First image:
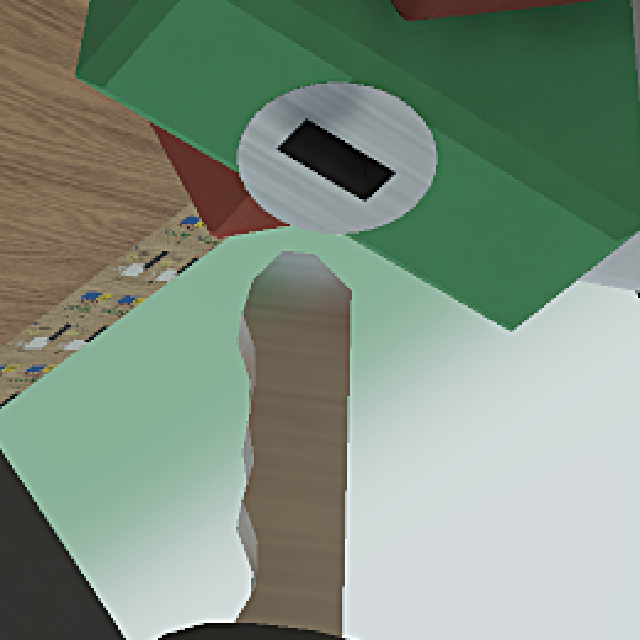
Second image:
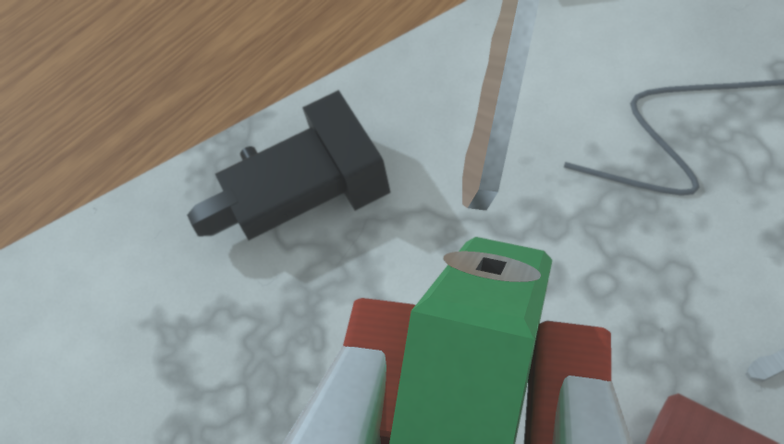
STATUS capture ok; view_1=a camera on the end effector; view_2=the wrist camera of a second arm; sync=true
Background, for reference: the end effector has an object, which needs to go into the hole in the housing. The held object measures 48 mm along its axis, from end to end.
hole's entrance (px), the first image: (336, 160)
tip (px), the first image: (296, 267)
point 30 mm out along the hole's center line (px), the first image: (313, 521)
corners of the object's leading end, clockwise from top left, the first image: (283, 250), (315, 254), (309, 284), (277, 281)
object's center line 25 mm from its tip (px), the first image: (280, 573)
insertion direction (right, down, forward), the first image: [0.14, -0.76, 0.63]
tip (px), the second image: (474, 207)
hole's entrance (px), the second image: (491, 266)
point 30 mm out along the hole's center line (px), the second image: (535, 28)
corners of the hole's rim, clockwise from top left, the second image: (483, 257), (506, 262), (500, 275), (475, 270)
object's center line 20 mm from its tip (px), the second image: (507, 49)
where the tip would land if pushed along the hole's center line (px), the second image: (464, 260)
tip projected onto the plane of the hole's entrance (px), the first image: (302, 192)
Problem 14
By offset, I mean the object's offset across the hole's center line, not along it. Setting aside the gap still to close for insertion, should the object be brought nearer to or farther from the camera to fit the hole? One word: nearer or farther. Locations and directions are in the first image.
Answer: nearer
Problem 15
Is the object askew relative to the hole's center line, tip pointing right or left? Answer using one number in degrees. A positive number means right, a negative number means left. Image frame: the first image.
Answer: -1
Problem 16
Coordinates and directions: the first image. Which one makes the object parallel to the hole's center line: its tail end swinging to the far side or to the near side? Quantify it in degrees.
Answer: far side, 1 degree
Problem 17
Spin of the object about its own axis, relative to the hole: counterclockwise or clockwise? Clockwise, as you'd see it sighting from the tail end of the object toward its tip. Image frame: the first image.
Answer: counterclockwise
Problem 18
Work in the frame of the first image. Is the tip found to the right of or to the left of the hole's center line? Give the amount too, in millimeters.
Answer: left, 2.0 mm
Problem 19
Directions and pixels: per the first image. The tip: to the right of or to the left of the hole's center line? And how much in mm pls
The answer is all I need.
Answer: left, 2.0 mm
